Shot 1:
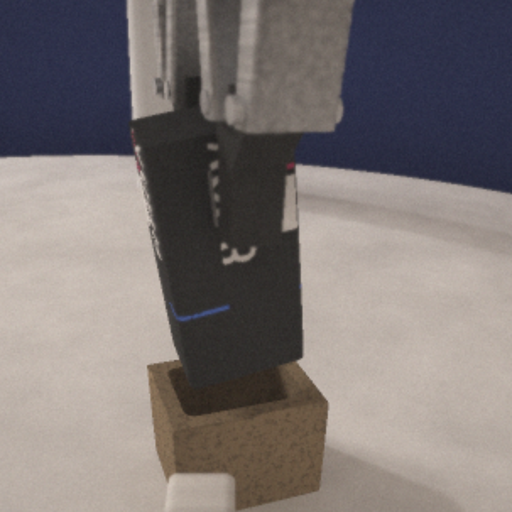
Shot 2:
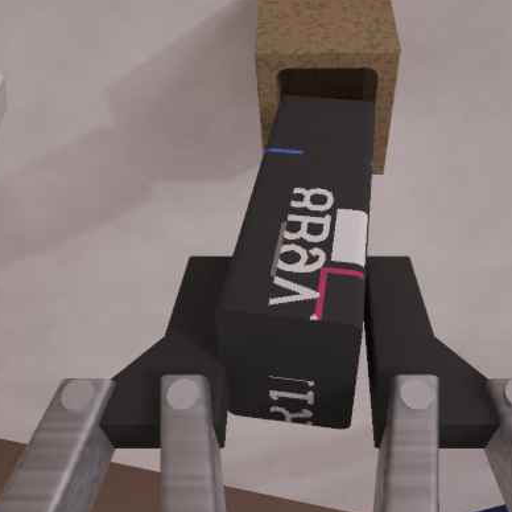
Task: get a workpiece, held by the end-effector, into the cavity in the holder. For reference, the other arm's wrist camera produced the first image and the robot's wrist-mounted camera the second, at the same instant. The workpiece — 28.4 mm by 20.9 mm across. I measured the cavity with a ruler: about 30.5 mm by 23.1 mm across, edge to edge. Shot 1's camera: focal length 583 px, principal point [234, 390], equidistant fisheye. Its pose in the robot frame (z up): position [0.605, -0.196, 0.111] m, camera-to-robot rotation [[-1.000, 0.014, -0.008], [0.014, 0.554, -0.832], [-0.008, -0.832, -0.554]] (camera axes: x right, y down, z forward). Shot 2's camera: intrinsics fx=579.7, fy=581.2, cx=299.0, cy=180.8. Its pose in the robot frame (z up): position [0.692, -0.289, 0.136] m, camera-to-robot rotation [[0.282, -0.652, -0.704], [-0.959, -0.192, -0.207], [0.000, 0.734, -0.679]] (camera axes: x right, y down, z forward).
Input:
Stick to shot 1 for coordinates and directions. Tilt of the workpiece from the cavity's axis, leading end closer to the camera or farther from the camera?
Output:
Farther
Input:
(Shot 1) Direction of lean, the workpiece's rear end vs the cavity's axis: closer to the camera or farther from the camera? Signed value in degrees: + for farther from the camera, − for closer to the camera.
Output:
-10
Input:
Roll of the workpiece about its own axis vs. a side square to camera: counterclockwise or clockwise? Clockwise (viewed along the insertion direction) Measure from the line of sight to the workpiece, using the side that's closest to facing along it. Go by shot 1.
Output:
Counterclockwise
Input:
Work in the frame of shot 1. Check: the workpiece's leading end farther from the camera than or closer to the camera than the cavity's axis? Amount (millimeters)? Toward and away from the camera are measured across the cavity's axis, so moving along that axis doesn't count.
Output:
Closer, 0.1 mm
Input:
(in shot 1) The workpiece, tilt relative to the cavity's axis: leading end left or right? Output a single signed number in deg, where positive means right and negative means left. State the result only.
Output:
5
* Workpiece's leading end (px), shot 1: [236, 348]
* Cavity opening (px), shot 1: [233, 381]
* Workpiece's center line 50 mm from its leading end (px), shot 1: [211, 156]
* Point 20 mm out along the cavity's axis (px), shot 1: [232, 311]
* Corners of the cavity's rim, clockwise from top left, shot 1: [165, 369], [272, 351], [306, 395], [186, 418]
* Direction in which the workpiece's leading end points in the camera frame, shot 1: [0.10, 0.72, 0.68]
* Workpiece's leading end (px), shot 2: [325, 151]
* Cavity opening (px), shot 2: [325, 120]
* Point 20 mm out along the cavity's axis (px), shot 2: [328, 181]
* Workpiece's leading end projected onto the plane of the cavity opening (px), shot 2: [324, 122]
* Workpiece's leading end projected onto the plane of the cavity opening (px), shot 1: [236, 381]
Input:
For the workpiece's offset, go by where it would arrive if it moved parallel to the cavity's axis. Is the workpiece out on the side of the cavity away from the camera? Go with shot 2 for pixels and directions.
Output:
Yes
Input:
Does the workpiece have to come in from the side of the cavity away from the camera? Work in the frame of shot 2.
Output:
Yes
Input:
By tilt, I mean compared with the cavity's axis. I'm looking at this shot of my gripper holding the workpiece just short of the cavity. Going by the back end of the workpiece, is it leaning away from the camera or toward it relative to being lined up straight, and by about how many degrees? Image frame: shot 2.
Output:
Toward the camera, 9°
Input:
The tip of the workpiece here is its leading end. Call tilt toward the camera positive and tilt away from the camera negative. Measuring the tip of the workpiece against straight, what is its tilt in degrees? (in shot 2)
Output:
-9°
